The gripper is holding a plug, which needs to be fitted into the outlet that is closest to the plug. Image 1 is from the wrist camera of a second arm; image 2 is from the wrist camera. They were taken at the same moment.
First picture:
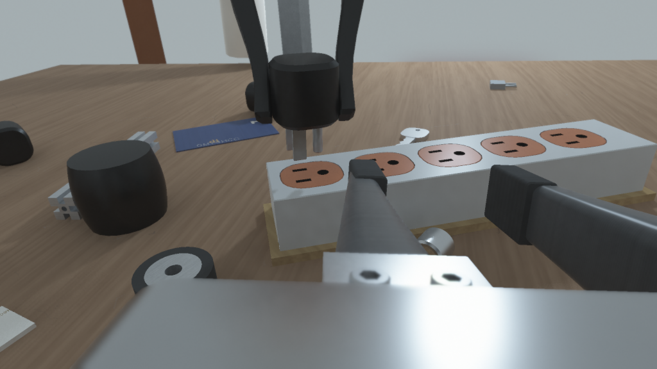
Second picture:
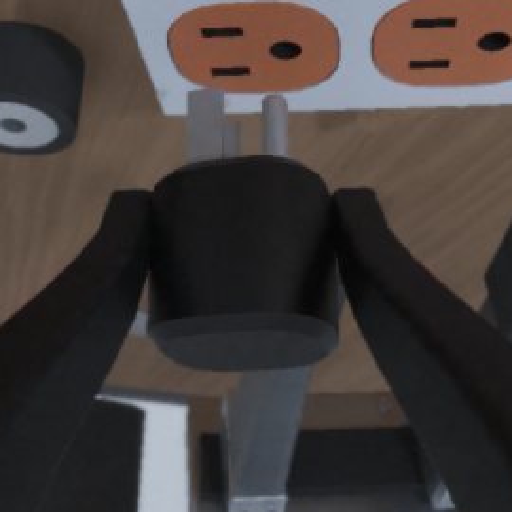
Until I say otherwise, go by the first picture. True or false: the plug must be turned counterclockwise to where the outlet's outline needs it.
False
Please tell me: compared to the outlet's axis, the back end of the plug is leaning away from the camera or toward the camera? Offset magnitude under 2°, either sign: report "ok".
ok
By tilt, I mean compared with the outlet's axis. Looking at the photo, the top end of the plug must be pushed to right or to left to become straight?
left
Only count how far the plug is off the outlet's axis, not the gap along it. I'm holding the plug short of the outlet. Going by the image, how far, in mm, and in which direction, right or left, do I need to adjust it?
2 mm, right
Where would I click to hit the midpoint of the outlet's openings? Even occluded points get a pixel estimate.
[311, 173]
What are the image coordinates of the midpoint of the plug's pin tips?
[306, 153]
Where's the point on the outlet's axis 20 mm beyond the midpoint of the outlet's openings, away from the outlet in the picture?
[308, 136]
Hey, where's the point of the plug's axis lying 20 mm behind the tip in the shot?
[305, 114]
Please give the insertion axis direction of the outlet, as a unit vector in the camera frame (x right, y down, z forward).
[0.05, 0.89, 0.46]
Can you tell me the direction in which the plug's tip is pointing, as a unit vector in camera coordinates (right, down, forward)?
[0.00, 0.88, 0.48]
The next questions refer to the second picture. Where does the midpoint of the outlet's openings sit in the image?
[253, 51]
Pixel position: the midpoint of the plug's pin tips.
[242, 103]
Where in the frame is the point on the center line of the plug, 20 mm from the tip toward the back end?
[243, 205]
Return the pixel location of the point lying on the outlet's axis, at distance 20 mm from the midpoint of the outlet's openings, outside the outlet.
[250, 145]
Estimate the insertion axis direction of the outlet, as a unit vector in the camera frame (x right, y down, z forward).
[0.04, -0.90, 0.44]
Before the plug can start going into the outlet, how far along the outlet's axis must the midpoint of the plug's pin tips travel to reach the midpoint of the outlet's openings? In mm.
11 mm
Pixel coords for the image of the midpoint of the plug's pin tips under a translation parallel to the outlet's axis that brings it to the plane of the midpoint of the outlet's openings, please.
[244, 51]
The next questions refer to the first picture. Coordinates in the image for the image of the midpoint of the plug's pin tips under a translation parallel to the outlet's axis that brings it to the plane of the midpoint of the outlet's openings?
[308, 174]
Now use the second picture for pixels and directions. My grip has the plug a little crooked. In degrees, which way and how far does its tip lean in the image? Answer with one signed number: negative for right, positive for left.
3°
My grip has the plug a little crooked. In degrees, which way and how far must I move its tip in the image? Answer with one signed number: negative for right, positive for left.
-3°
